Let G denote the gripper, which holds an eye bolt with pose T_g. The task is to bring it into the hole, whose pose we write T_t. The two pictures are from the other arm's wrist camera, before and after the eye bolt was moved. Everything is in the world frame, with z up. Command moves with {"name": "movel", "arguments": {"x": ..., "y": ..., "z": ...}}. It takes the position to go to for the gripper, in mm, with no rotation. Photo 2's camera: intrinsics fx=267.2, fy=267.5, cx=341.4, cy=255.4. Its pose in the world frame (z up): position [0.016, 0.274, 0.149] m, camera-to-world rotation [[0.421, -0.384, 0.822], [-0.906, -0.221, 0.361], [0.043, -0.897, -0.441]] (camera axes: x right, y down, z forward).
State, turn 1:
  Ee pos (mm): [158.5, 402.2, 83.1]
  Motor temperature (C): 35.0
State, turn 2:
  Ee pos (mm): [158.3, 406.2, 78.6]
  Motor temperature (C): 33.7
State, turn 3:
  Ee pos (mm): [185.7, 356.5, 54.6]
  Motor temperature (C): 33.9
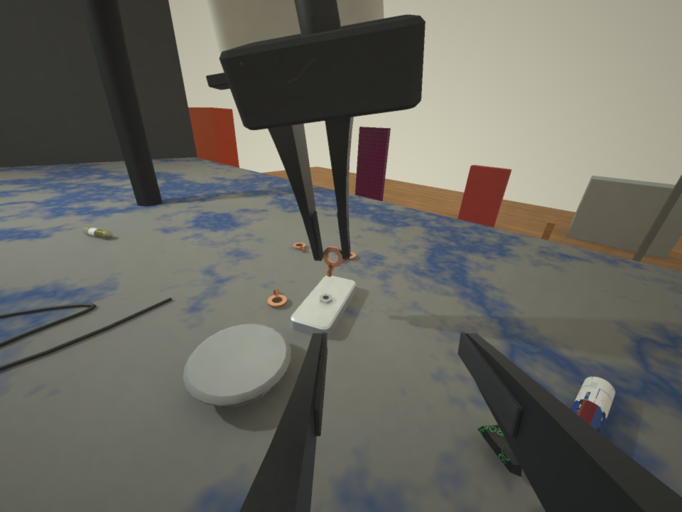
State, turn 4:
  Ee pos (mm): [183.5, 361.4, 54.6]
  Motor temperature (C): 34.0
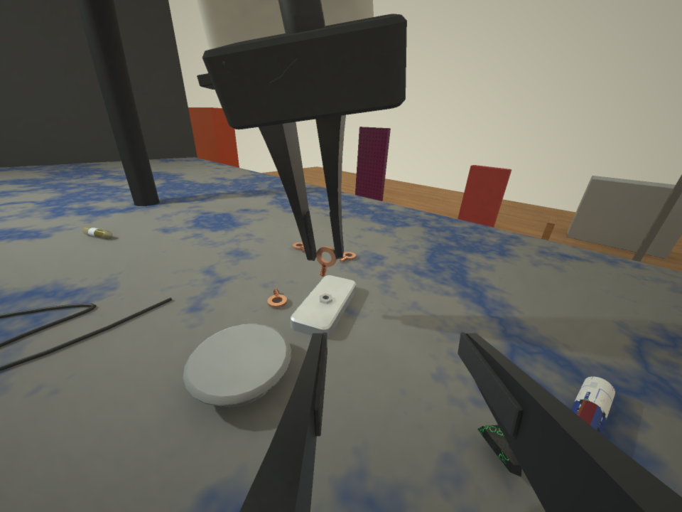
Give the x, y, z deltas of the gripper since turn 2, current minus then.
[25.2, -44.8, -24.0]
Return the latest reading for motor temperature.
34.0 C
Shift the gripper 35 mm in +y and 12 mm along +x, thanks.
{"name": "movel", "arguments": {"x": 195.5, "y": 396.4, "z": 54.6}}
